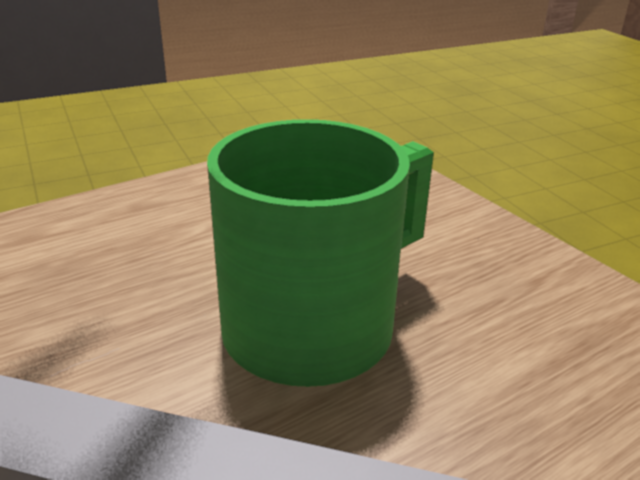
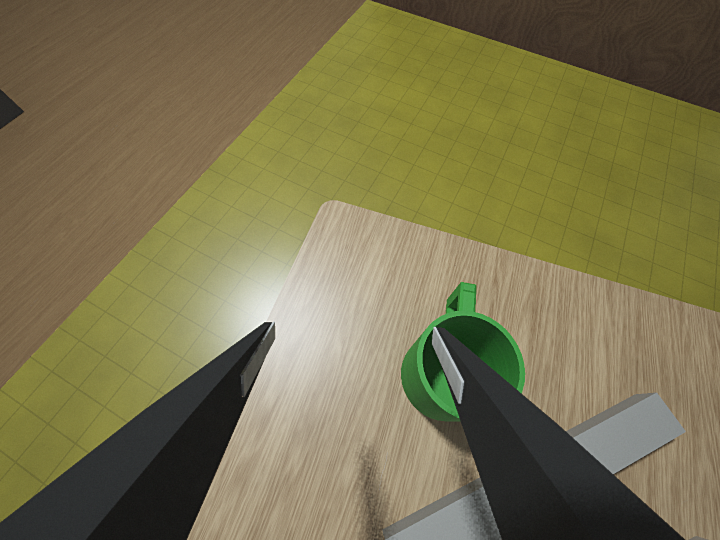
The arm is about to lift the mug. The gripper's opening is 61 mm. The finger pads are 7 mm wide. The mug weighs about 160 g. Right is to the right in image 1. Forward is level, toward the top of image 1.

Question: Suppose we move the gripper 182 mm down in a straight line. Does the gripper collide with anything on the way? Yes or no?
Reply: Yes
